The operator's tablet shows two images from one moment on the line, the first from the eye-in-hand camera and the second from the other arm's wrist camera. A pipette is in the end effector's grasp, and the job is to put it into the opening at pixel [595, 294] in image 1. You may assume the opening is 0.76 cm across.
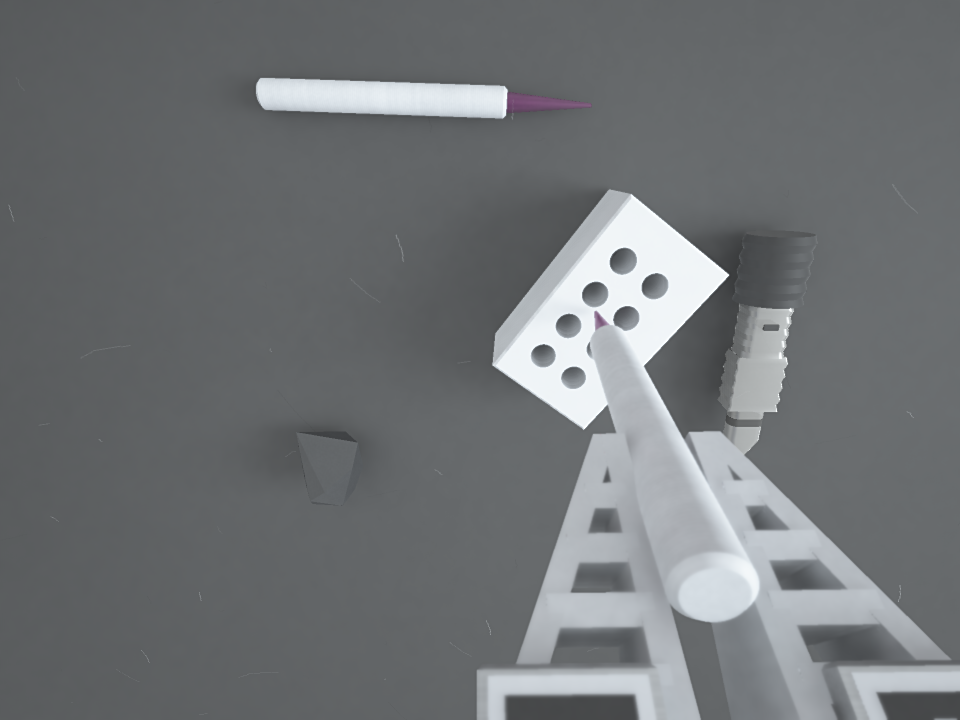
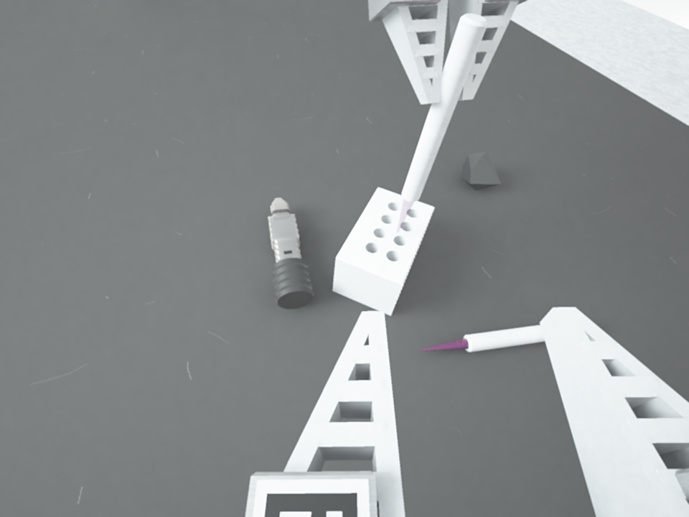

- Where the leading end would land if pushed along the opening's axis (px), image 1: x=595, y=311
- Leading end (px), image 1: x=596, y=312
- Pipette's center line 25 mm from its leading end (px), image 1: x=607, y=340
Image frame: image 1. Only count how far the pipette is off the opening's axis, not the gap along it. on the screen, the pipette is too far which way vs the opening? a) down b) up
a
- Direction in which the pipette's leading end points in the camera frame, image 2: [-0.12, 0.61, 0.78]
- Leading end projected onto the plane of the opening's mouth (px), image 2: x=396, y=234
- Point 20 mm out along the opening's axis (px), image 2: x=408, y=214
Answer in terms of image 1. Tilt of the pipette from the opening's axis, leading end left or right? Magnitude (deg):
3° right
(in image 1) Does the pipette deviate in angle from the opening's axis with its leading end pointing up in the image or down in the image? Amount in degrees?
0°
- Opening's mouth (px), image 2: x=400, y=240
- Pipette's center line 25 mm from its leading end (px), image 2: x=409, y=198
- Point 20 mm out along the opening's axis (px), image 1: x=607, y=313
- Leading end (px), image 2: x=397, y=232
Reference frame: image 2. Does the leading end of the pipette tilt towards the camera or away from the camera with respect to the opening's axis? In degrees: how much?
1° towards
